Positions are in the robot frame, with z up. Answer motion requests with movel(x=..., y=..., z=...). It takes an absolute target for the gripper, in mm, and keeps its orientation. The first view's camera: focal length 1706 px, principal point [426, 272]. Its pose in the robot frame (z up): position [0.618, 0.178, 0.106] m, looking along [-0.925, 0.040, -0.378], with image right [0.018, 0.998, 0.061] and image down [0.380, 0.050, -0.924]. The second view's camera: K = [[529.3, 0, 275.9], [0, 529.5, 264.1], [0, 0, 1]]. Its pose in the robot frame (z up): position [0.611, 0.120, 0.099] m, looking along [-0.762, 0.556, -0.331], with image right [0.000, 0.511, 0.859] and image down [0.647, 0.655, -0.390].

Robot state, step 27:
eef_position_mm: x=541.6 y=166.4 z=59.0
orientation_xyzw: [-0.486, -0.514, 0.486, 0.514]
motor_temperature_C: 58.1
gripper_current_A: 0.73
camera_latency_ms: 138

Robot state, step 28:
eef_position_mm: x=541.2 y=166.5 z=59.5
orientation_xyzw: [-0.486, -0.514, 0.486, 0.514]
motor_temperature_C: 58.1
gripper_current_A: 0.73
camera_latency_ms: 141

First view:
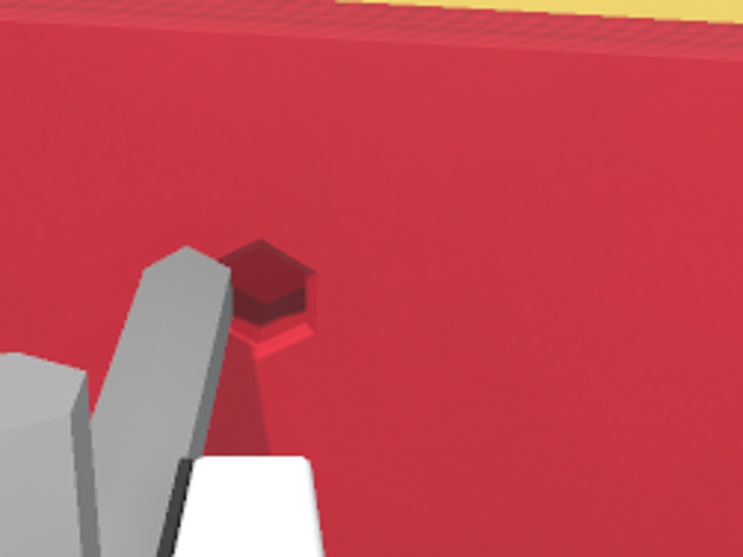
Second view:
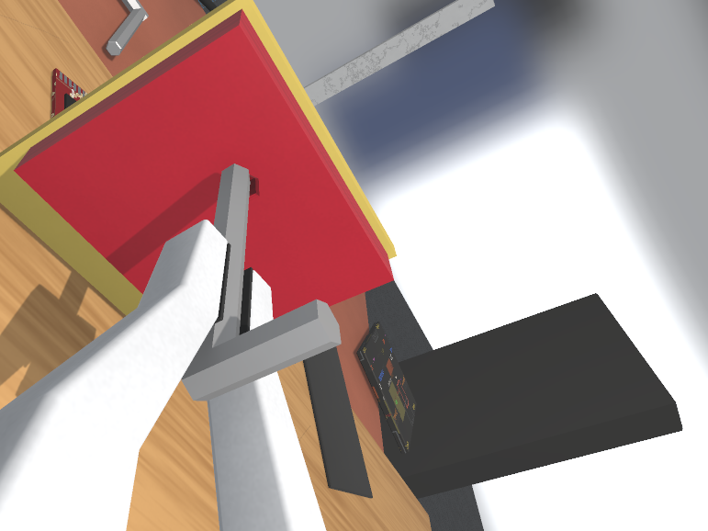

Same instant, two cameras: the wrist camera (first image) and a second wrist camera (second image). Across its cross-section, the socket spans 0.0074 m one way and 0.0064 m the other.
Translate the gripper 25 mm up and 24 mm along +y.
movel(x=541.2, y=190.5, z=84.5)
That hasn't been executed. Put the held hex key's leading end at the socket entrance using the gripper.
movel(x=538.4, y=171.0, z=57.7)
